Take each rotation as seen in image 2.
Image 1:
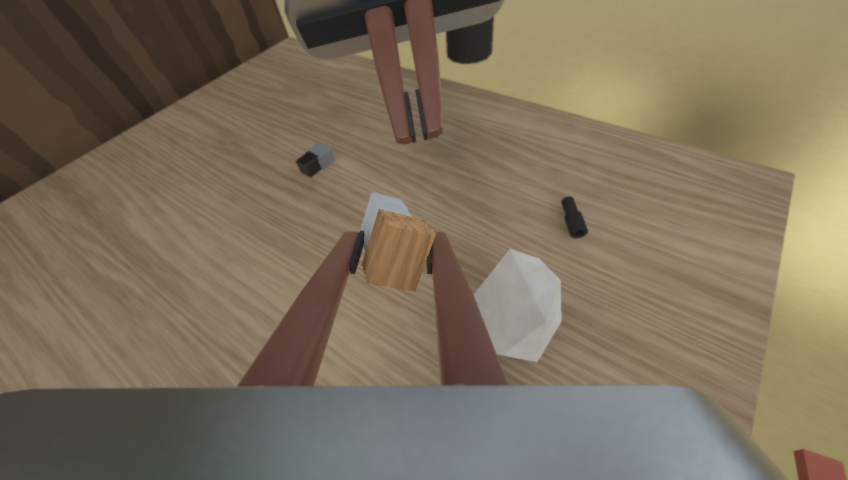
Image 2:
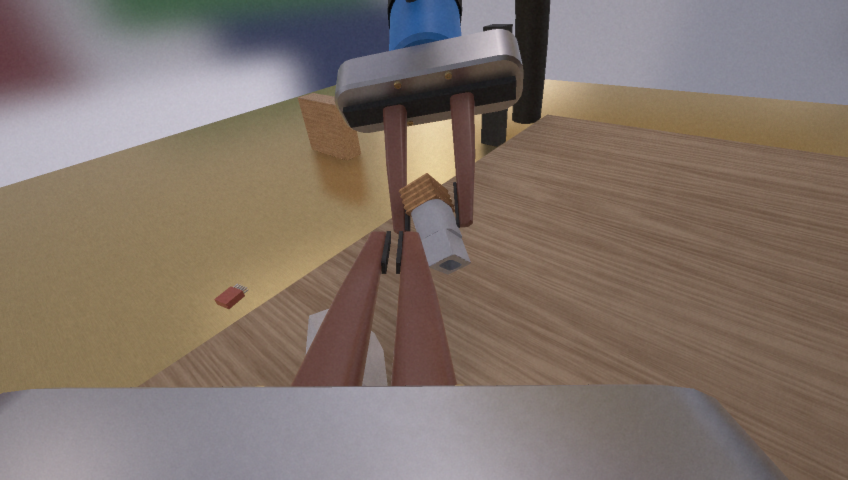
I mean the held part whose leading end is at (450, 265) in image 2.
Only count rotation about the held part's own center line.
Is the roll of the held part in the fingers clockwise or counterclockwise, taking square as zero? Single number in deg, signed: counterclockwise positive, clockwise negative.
19
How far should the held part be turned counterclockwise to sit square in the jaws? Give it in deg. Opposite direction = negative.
-19
